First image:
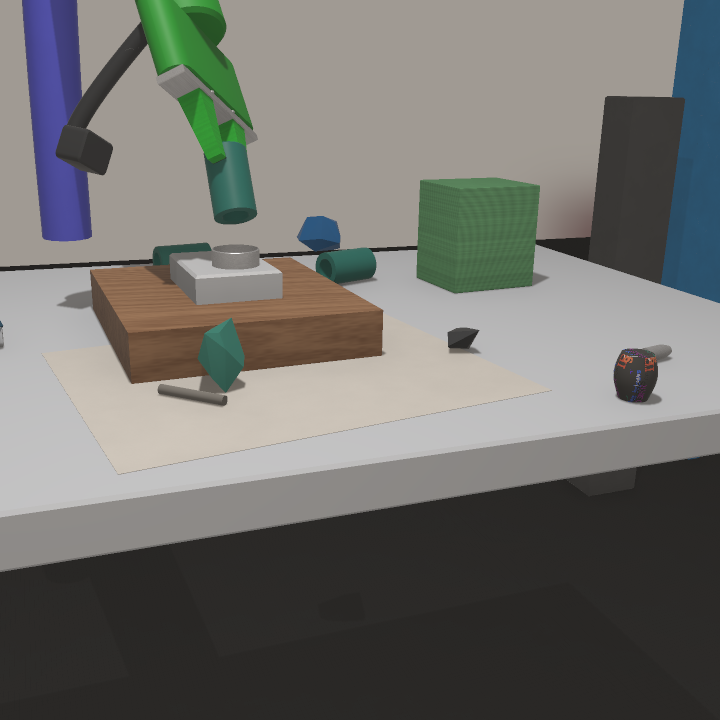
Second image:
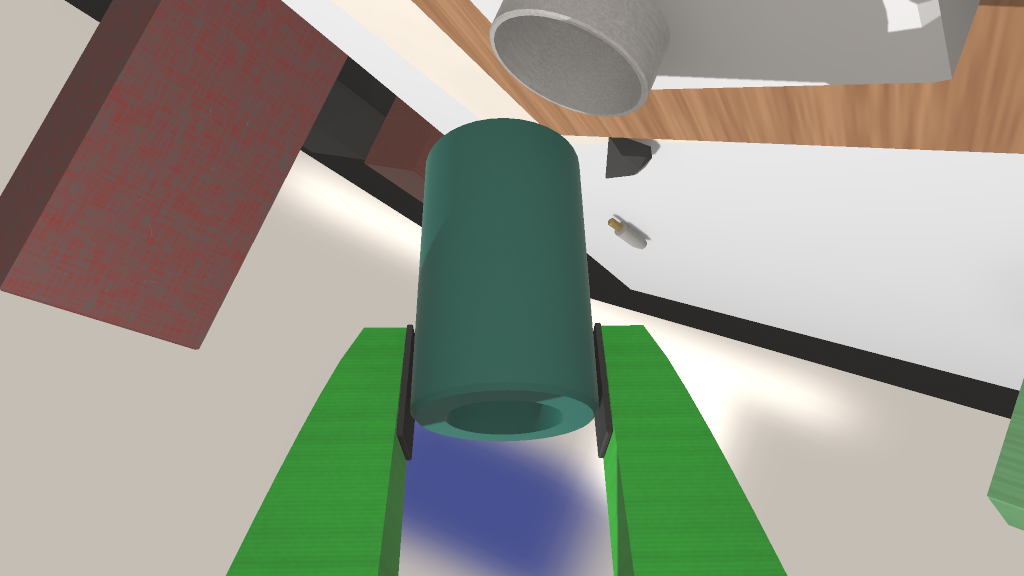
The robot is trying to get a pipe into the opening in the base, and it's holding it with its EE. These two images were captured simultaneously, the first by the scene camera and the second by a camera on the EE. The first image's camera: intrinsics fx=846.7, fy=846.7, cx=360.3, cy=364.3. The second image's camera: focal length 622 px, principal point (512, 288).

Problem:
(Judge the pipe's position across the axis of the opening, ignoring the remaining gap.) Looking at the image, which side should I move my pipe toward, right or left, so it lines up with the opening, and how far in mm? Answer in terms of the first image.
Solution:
Left, 1 mm
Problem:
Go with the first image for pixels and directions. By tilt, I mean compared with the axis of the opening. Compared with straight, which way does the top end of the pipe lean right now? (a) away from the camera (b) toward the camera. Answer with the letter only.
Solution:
a
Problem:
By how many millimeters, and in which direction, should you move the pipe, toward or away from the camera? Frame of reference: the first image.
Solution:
4 mm away from the camera
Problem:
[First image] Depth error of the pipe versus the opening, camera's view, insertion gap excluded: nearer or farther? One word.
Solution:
nearer
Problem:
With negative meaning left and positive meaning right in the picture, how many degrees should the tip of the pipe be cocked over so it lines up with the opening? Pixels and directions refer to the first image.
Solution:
-7.4°
